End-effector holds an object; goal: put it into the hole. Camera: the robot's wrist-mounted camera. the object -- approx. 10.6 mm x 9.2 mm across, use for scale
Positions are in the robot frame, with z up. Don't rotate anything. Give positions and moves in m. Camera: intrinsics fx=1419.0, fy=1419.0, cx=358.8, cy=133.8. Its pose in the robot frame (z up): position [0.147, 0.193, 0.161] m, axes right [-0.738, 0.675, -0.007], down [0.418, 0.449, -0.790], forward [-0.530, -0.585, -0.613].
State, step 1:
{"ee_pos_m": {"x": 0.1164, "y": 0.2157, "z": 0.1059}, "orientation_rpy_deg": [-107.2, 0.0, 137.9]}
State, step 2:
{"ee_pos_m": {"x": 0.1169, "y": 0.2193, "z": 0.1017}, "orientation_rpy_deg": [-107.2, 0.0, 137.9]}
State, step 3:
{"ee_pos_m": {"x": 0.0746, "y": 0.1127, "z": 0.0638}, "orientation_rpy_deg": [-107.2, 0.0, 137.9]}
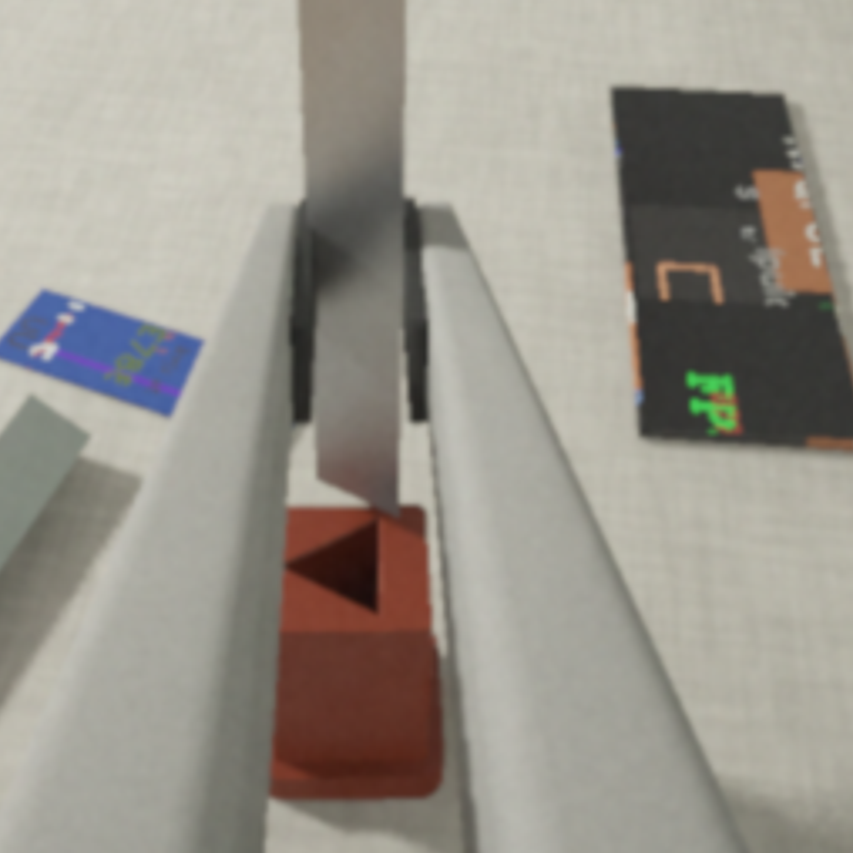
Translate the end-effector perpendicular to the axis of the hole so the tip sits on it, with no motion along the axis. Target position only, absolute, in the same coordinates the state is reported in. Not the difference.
{"x": 0.0831, "y": 0.1181, "z": 0.0638}
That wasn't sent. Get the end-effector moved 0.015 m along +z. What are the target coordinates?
{"x": 0.0746, "y": 0.1127, "z": 0.0788}
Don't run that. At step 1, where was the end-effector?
{"x": 0.1164, "y": 0.2157, "z": 0.1059}
